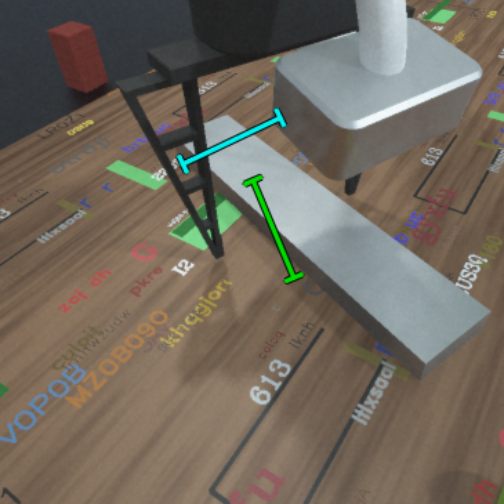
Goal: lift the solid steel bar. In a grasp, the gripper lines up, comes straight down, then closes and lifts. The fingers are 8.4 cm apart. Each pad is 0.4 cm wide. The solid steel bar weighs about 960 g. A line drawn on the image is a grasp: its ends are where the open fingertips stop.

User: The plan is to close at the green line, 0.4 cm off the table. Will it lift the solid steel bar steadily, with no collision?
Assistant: No
